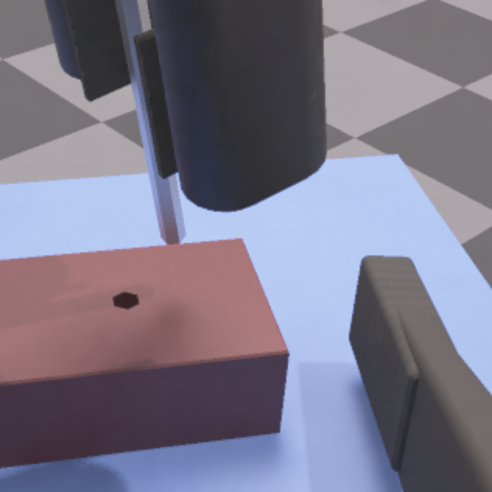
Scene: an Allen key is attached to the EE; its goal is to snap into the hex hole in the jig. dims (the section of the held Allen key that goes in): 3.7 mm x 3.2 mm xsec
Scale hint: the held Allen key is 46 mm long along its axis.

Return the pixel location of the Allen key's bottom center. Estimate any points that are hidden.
(173, 237)
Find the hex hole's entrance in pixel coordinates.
(125, 300)
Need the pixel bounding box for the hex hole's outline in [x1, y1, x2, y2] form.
[112, 291, 139, 309]
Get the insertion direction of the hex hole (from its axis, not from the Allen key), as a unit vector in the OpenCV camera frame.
[-0.04, 0.81, 0.59]
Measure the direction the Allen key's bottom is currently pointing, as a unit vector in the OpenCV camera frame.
[0.11, 0.71, 0.70]
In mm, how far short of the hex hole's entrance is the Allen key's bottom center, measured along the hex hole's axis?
9.5 mm
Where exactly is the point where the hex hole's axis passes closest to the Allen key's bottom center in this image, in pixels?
(125, 248)
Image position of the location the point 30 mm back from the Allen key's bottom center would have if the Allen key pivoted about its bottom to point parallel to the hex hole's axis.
(179, 44)
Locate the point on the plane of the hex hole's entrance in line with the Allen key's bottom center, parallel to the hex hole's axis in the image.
(172, 289)
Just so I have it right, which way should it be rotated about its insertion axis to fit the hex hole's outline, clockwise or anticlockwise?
Clockwise
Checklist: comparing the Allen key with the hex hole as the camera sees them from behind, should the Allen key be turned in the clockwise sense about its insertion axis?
Yes
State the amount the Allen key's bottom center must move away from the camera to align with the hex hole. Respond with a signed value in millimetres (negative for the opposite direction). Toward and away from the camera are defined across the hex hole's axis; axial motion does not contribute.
-2.8
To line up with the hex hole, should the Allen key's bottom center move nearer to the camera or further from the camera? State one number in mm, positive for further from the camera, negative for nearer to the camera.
-2.8
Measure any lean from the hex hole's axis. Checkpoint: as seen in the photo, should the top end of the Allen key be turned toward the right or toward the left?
right
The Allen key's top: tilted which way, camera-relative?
Toward the camera.
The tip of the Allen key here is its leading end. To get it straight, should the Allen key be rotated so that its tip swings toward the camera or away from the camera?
Toward the camera
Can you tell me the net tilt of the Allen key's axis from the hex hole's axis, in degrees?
12.3 degrees
